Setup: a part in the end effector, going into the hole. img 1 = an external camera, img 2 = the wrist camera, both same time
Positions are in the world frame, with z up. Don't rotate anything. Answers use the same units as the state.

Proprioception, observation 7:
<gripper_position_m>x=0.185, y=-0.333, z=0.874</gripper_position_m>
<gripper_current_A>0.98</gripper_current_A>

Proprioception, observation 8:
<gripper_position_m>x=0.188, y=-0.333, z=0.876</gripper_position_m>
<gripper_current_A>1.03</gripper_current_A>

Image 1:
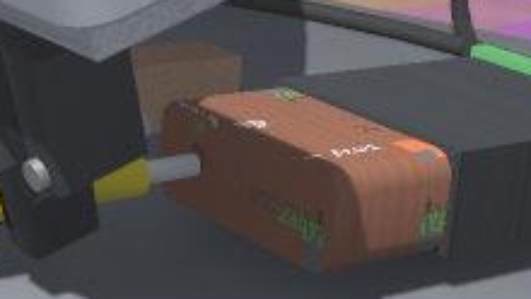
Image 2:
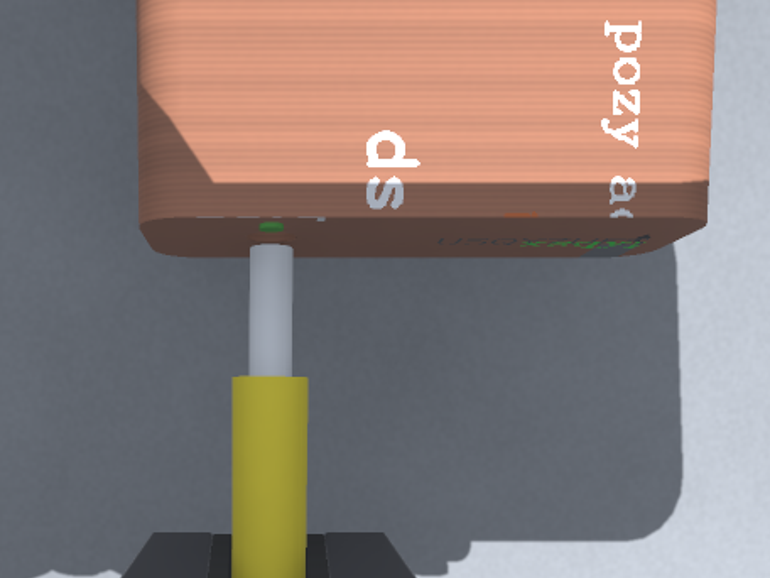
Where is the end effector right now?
x=0.188, y=-0.333, z=0.876
